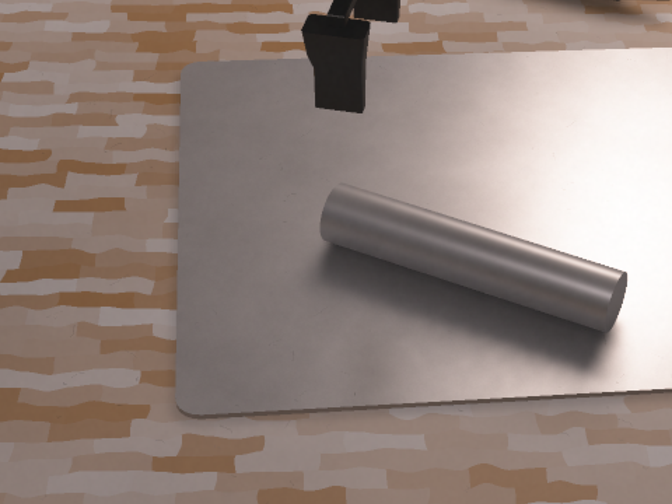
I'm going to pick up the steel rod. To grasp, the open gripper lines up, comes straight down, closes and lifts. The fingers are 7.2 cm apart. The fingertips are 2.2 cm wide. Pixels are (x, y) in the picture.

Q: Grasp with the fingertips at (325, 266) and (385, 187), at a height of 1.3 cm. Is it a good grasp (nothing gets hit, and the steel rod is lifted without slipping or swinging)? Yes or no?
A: No
